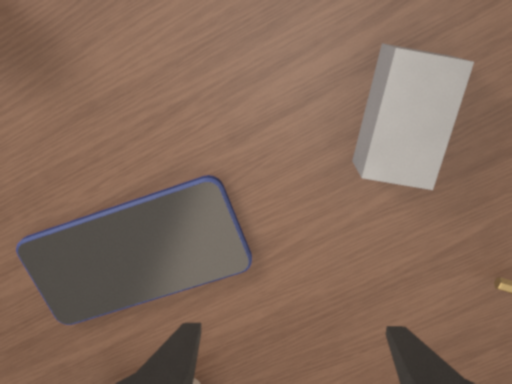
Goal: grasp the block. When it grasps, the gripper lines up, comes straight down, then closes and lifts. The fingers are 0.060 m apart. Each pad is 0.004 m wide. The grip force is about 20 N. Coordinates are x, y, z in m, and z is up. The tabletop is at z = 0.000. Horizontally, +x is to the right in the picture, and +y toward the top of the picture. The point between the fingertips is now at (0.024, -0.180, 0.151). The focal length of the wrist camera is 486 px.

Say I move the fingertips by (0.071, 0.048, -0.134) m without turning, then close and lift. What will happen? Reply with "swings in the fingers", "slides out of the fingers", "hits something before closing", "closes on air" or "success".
success

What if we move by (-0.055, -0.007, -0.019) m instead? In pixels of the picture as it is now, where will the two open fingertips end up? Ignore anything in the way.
(60, 309) and (221, 312)

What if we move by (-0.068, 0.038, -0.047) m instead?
(39, 169) and (192, 170)
